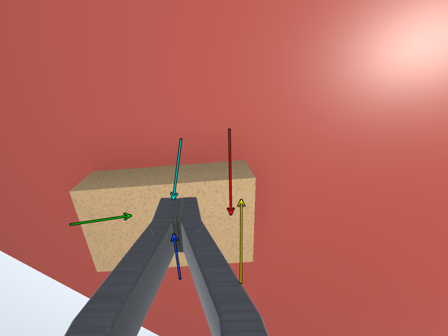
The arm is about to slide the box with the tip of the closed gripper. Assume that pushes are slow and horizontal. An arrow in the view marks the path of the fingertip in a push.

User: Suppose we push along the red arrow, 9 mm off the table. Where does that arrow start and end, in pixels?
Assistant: From (229, 129) to (230, 214)

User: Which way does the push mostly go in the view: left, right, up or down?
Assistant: down

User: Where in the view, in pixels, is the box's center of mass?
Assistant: (171, 215)

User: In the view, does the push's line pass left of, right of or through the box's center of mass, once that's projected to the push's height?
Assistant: Right of it

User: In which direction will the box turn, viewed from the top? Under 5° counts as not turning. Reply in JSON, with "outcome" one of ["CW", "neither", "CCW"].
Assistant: {"outcome": "CW"}
